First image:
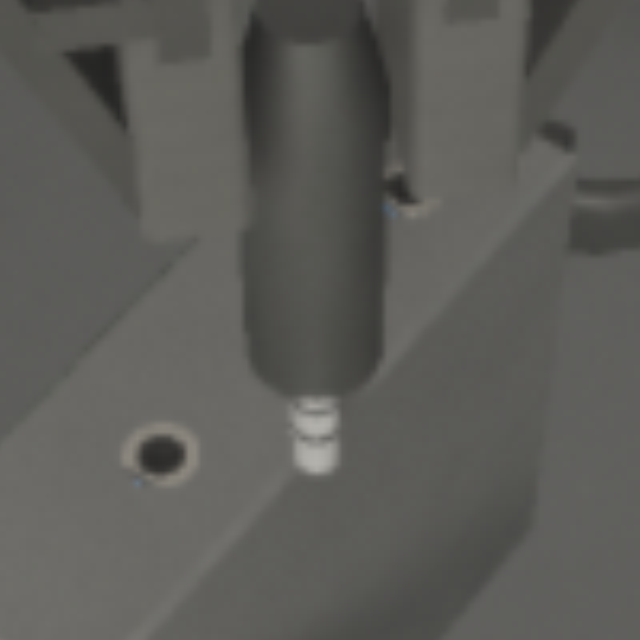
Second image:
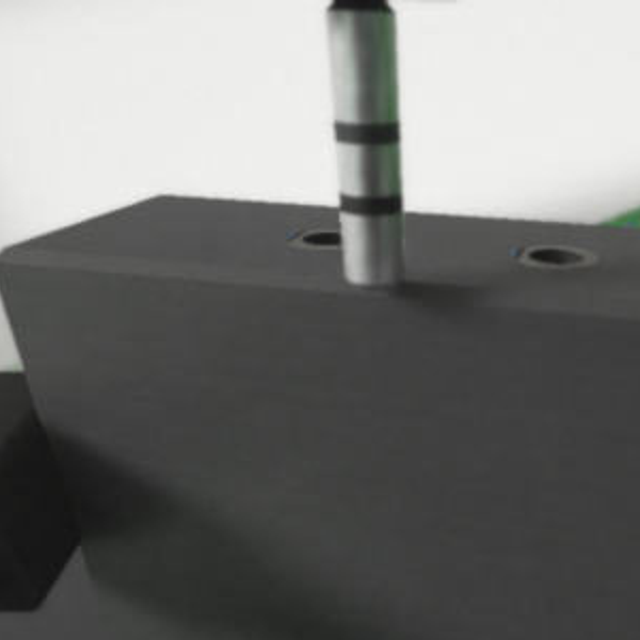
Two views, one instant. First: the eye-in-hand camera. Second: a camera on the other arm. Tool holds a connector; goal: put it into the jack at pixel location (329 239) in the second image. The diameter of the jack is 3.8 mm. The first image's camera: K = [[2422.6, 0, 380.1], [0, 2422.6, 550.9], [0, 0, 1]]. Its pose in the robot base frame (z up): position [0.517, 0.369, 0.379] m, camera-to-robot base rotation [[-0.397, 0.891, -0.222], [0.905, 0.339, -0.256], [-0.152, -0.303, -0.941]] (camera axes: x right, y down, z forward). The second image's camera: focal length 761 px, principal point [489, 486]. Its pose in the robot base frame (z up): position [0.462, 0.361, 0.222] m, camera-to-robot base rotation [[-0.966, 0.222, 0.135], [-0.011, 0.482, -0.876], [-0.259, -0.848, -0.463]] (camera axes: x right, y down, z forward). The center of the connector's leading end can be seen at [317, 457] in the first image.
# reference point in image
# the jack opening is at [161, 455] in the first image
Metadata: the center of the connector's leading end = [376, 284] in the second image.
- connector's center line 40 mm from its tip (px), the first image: [310, 87]
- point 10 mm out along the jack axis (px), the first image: [152, 376]
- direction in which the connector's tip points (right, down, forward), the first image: [-0.01, 0.52, 0.85]
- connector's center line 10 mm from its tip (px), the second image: [365, 91]
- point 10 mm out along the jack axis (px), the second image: [315, 77]
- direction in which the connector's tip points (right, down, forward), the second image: [-0.02, 0.85, 0.53]
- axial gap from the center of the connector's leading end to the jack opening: 0.1 mm
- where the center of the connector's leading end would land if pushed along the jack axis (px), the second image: [376, 287]
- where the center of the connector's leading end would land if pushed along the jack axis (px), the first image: [317, 458]
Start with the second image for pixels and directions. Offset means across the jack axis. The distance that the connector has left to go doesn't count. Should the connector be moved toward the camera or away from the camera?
away from the camera
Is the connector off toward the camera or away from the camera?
toward the camera
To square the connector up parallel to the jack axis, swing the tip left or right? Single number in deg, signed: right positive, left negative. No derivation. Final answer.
0
